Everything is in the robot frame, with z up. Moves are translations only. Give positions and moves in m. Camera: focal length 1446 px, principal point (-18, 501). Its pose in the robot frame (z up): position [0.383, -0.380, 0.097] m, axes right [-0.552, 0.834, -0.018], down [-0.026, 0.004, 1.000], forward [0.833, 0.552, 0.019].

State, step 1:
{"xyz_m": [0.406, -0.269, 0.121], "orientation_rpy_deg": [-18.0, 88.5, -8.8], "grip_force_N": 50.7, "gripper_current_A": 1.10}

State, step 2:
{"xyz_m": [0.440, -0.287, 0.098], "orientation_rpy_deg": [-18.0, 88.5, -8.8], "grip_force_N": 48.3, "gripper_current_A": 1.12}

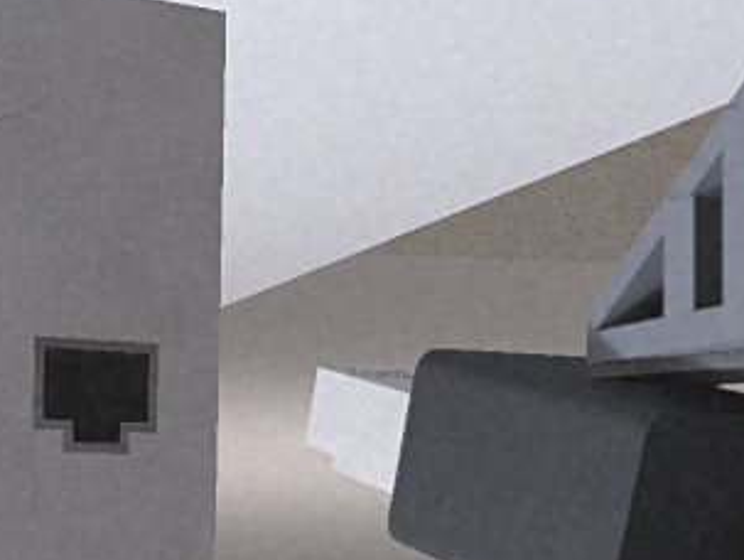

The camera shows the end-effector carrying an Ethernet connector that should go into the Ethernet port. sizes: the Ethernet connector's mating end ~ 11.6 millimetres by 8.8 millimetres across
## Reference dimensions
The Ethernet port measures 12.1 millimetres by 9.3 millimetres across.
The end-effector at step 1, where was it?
[0.406, -0.269, 0.121]
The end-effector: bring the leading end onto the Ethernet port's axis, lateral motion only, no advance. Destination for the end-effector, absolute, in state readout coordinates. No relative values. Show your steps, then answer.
Now at [0.440, -0.287, 0.098]
Move by [0.002, -0.010, -0.003]
x: 0.440 + 0.002 = 0.442
y: -0.287 - 0.010 = -0.297
z: 0.098 - 0.003 = 0.095
Final answer: [0.442, -0.297, 0.095]
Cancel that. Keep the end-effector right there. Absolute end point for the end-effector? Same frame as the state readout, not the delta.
[0.440, -0.287, 0.098]
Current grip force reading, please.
48.3 N
